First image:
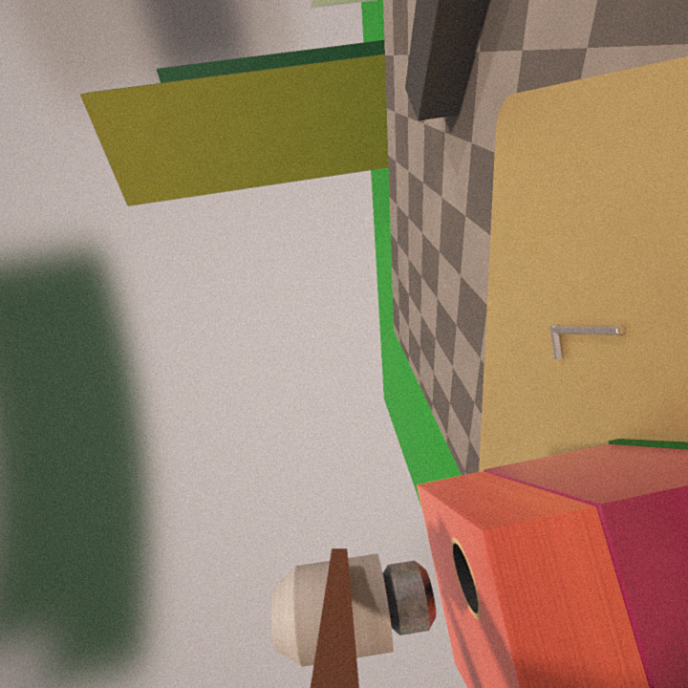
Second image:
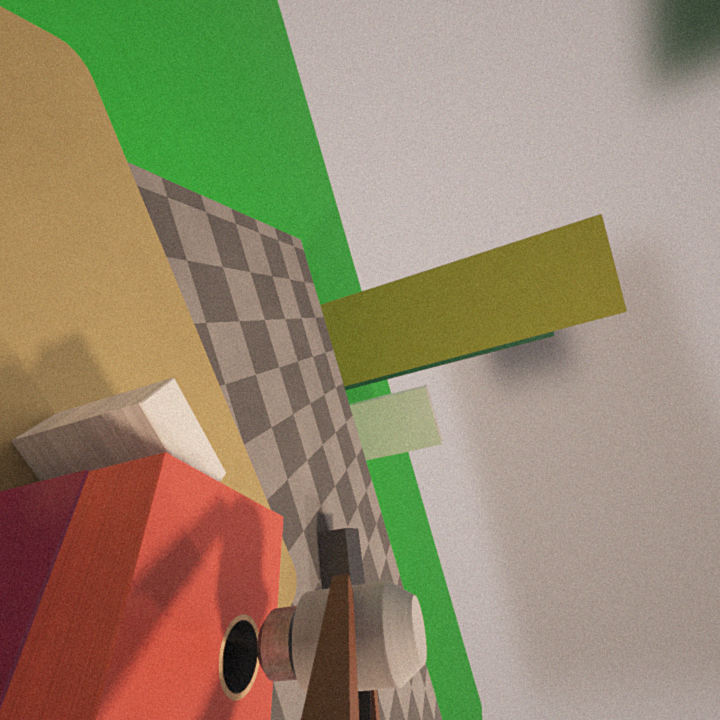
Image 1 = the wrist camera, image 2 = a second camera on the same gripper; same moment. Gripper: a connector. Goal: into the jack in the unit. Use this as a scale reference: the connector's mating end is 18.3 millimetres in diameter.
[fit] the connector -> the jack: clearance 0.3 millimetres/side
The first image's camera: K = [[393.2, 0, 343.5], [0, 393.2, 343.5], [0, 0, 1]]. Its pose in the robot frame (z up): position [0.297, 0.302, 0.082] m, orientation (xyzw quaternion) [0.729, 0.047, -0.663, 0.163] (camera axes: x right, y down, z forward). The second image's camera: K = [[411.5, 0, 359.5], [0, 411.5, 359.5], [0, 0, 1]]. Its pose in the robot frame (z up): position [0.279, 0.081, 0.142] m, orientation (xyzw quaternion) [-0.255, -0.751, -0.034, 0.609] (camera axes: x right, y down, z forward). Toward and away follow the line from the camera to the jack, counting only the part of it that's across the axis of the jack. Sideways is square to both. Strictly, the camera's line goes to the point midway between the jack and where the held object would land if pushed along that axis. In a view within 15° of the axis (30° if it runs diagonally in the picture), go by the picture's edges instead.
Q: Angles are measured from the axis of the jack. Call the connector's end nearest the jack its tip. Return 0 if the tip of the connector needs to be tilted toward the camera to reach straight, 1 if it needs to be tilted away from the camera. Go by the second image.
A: 1

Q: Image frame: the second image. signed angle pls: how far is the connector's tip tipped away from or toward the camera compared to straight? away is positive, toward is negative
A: -3°

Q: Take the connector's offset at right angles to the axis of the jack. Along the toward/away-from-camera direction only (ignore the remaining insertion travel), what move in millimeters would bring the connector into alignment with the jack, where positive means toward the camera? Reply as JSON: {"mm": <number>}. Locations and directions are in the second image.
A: {"mm": -2.9}

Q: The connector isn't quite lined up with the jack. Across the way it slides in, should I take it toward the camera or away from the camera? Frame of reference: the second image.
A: away

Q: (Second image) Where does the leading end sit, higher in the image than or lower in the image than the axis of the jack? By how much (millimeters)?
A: 2.2 mm higher

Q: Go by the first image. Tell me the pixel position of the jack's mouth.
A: x=464, y=576

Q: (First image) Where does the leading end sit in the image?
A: x=429, y=592

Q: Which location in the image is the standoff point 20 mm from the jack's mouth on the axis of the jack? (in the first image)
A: x=400, y=591

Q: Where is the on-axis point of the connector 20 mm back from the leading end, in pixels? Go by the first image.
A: x=365, y=603

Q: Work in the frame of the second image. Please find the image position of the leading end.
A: x=267, y=644

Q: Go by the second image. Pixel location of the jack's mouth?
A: x=241, y=655

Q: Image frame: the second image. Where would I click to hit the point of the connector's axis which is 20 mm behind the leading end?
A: x=329, y=637

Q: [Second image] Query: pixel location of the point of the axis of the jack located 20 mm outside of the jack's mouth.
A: x=298, y=650

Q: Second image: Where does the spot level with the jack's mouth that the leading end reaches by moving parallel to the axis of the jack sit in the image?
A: x=236, y=647

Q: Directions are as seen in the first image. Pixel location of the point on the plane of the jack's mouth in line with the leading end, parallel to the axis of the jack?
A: x=465, y=585
